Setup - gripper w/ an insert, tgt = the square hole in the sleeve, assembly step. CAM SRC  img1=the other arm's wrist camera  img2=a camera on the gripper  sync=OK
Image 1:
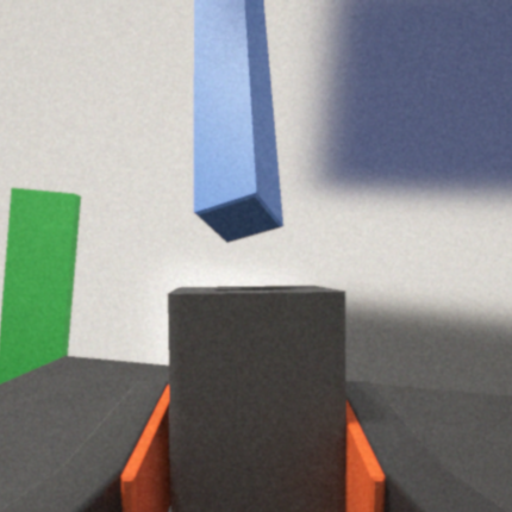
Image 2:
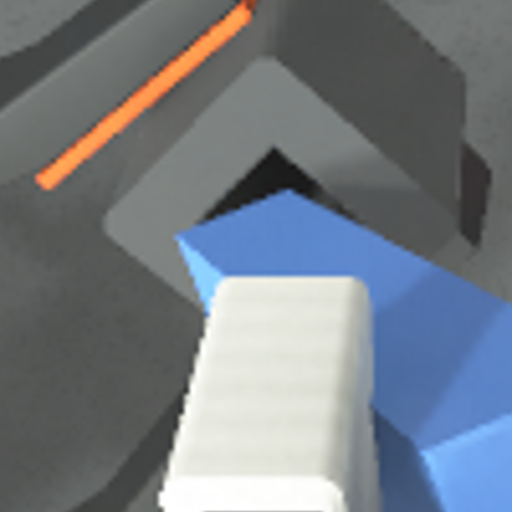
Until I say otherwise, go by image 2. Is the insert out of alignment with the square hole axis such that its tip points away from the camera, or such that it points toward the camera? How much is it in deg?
away, 25 deg

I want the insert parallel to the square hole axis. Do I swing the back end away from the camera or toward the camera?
away

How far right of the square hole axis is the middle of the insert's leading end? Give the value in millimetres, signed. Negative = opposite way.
-1.4

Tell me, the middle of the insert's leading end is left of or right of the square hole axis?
left

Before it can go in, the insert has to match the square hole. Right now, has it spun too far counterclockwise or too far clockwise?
clockwise

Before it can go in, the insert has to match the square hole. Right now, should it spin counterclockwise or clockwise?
counterclockwise

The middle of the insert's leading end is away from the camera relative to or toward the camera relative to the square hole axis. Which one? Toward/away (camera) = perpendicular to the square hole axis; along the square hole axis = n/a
toward

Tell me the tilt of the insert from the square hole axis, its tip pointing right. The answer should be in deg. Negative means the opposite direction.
-12

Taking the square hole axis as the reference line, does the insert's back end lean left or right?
right

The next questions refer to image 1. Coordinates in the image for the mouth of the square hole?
(251, 288)

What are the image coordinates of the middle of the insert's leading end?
(240, 221)

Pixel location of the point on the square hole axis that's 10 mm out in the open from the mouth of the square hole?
(251, 224)

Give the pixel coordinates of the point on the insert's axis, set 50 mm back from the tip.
(230, 7)

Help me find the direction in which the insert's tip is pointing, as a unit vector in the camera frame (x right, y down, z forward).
[0.05, 0.91, -0.42]

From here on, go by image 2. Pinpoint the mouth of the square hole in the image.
(280, 226)

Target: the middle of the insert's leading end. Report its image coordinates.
(254, 267)

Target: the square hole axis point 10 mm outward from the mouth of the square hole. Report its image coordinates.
(267, 279)

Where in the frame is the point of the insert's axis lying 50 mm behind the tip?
(400, 381)

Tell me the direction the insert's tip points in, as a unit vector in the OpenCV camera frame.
[-0.31, -0.27, 0.91]

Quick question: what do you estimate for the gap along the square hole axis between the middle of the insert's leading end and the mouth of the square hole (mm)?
10.4 mm

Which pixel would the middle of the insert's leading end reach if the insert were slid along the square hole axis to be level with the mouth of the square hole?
(268, 213)

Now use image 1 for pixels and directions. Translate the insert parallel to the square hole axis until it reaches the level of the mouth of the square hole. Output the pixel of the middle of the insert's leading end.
(240, 288)

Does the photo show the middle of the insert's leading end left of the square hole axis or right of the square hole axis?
left

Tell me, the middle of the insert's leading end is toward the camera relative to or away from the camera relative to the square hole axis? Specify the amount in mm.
away, 0.1 mm
